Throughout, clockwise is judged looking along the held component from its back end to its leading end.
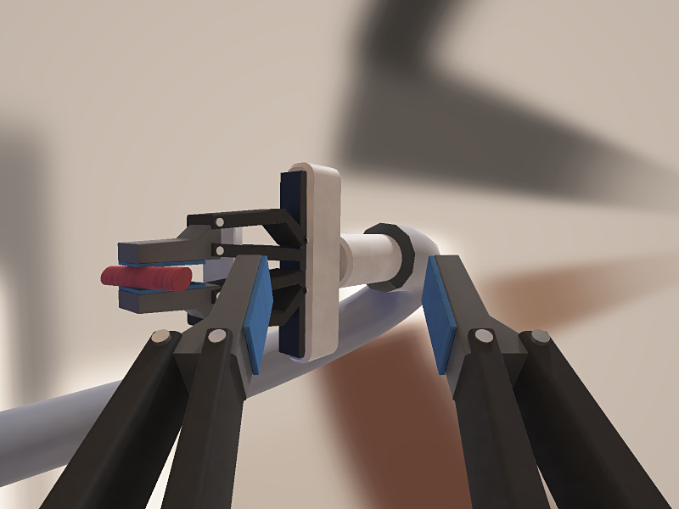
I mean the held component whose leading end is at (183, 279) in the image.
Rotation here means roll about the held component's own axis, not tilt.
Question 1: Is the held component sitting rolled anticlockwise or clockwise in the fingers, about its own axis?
Anticlockwise
